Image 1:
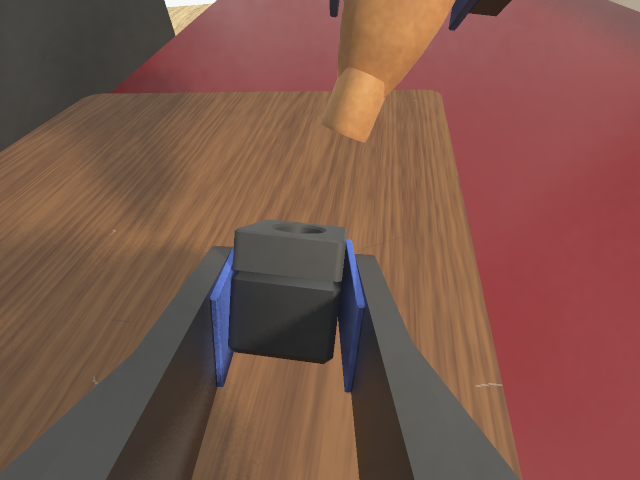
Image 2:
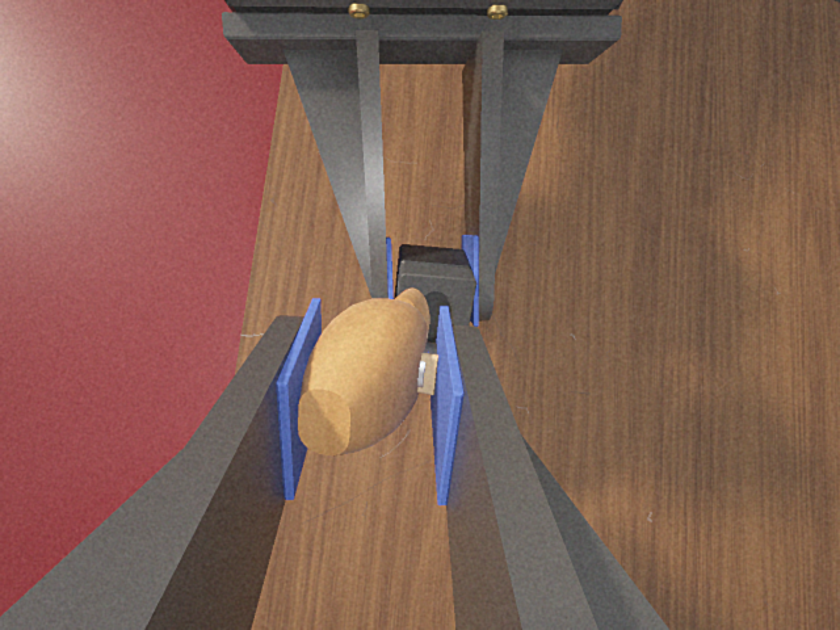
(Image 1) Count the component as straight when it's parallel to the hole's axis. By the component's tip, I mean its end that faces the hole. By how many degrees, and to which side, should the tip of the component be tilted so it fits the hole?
16° to the right

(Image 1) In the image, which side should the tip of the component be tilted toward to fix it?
Right

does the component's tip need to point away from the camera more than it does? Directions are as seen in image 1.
no

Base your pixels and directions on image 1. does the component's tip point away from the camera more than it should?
yes

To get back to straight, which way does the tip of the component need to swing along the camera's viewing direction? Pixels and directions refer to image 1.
Toward the camera

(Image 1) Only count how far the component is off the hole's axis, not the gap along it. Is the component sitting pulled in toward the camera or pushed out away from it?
Pulled in toward the camera, 11.0 mm.

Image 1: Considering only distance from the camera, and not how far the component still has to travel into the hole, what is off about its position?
It is too close to the camera

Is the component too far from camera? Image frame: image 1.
No

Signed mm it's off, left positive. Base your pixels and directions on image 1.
-6.7 mm

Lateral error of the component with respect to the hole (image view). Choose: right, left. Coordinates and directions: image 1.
Right
